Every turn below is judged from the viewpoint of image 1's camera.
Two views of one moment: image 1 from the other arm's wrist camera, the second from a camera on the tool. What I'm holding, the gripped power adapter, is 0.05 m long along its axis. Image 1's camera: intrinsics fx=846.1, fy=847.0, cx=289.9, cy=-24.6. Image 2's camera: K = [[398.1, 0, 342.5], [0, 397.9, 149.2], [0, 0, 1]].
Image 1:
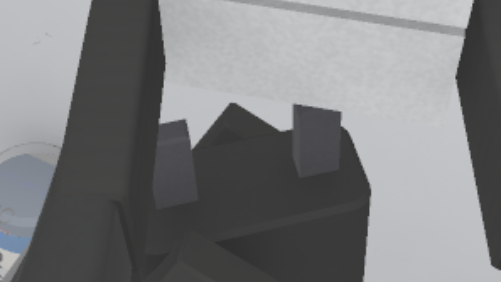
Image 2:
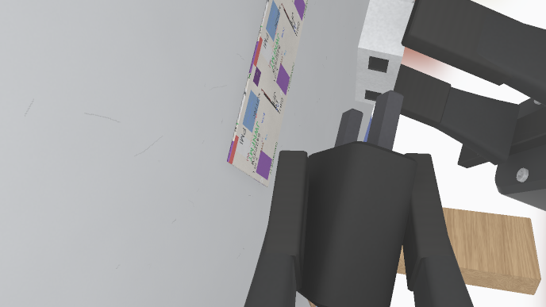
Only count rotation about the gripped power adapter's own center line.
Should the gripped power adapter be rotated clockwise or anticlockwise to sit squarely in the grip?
clockwise
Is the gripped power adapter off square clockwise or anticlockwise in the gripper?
anticlockwise
